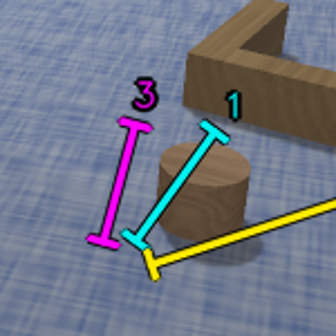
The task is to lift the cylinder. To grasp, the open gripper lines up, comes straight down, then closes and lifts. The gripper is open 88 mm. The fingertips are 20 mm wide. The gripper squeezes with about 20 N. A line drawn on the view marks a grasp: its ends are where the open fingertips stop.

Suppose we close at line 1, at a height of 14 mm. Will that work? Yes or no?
Yes
